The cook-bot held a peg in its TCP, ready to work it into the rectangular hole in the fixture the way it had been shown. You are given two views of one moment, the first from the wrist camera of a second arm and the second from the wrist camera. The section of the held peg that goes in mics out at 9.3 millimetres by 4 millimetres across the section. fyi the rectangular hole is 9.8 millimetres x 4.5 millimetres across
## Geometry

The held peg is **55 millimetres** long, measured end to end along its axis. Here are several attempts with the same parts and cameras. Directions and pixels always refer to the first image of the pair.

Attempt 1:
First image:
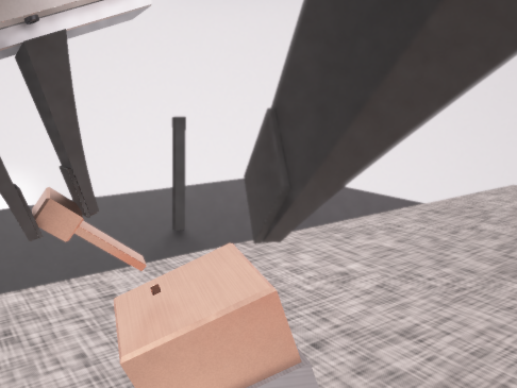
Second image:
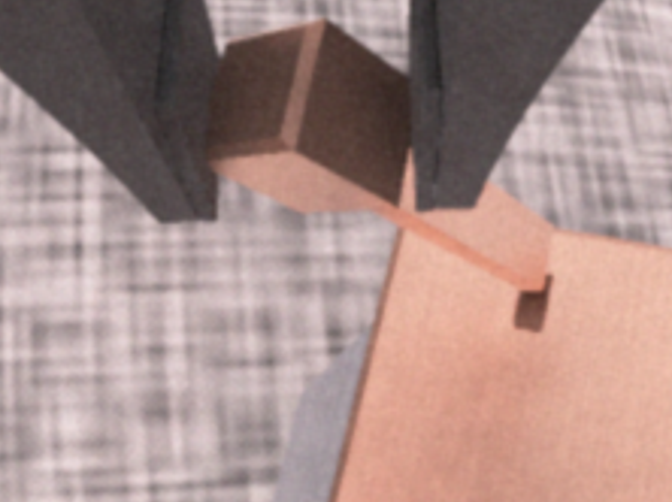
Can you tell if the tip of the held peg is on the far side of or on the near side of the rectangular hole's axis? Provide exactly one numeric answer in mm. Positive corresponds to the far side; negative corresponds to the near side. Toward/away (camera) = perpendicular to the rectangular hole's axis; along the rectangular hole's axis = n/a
0.0

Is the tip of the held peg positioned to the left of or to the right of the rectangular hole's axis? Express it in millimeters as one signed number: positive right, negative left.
0.2

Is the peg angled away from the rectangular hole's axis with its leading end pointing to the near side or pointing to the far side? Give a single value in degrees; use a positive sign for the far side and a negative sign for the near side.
9

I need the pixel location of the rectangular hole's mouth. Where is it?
(155, 289)

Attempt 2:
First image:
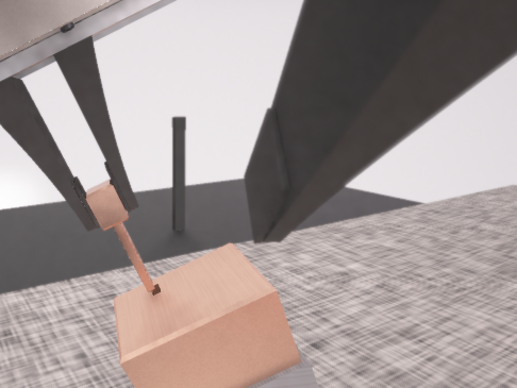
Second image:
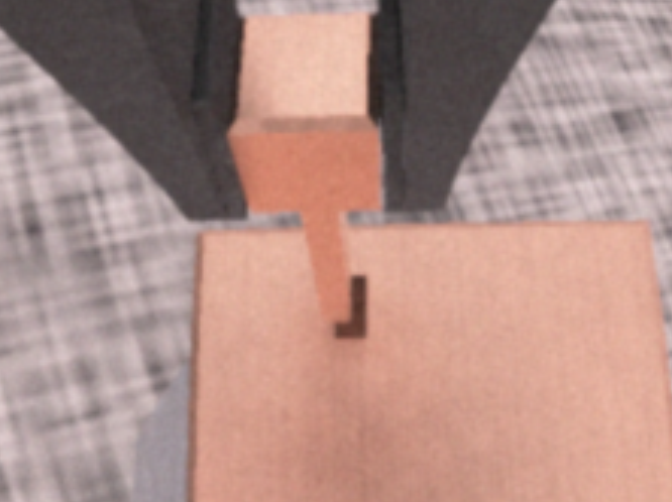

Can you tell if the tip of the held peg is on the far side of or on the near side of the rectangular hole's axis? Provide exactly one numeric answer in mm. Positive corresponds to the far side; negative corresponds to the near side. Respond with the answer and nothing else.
1.7

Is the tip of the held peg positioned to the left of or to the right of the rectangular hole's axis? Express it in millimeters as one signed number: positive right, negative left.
-1.7

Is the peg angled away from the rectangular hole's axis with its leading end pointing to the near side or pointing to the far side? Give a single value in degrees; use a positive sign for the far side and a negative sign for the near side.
0

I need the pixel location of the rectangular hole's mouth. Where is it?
(155, 289)

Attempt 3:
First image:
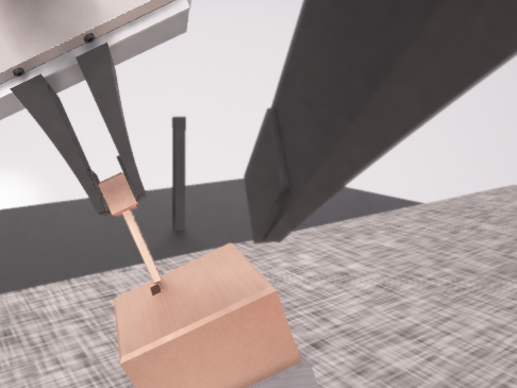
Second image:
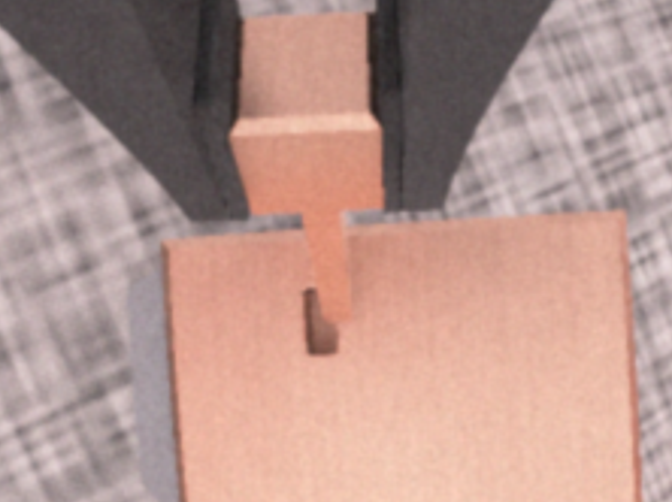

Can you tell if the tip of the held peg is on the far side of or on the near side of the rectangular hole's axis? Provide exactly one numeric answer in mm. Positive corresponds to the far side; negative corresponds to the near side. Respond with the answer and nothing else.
3.6

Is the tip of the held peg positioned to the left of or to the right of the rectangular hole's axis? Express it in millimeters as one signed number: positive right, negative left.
3.0

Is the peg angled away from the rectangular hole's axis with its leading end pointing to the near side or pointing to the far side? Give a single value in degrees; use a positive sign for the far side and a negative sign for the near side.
-19

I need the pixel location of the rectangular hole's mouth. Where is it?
(155, 289)
